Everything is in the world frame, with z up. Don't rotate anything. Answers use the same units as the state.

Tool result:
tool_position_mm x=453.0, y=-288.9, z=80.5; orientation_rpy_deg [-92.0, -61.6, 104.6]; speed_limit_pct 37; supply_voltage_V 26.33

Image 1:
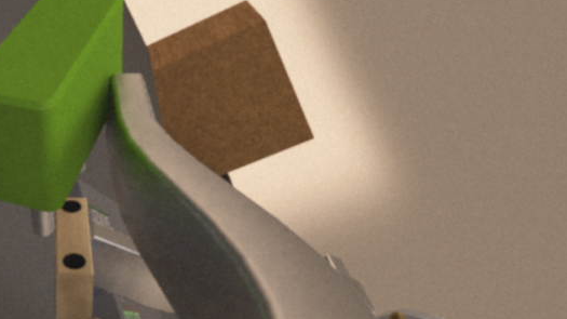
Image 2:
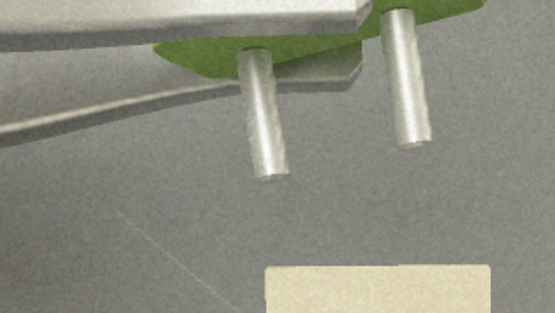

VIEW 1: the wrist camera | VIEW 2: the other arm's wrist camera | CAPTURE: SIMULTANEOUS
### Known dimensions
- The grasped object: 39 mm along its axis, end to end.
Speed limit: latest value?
37%
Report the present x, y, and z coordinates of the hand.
x=453.0, y=-288.9, z=80.5
